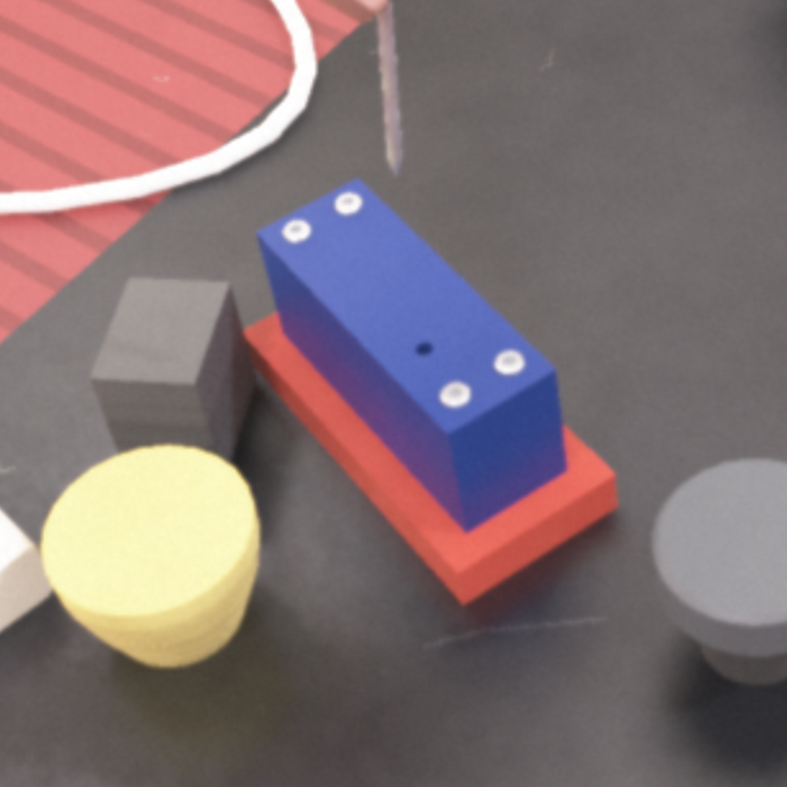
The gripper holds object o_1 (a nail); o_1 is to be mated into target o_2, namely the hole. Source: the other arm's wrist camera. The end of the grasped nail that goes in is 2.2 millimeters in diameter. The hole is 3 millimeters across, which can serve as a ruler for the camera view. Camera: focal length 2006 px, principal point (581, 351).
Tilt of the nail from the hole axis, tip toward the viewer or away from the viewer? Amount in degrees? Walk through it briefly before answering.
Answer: If it were straight, the nail would be seen about 48° from end-on
It's seen about 53° from end-on
Its tail end leans 53 - 48 = 5° away from the viewer, so its tip points toward the viewer
Answer: 5 degrees toward

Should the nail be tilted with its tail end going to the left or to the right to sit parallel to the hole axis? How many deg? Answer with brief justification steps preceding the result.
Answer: Tip at (396, 175)
20 mm back along its center line: (388, 64)
If it were straight, that would be at (376, 72)
The difference has a component of 12.9 px to the right
At about 6.95 px/mm, that's 12.9 / 6.95 = 1.9 mm
Its tail end leans asin(1.9 / 20) = 5° that way, so its tip points to the left
Answer: 5 degrees left

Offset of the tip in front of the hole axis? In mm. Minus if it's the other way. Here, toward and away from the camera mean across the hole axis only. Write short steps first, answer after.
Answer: Tip at (396, 175), hole at (424, 348)
Gap along the axis ≈ 41.3 mm
Pushed straight in, it lands at (431, 359)
Its miss has a component of 11.3 px toward the viewer
Scale that way ≈ 4.36 px/mm
Offset = 11.3 / 4.36 = 2.6 mm
Answer: 2.6
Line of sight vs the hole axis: 43 degrees
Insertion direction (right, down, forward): [0.07, 0.67, 0.73]
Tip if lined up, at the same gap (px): (389, 165)
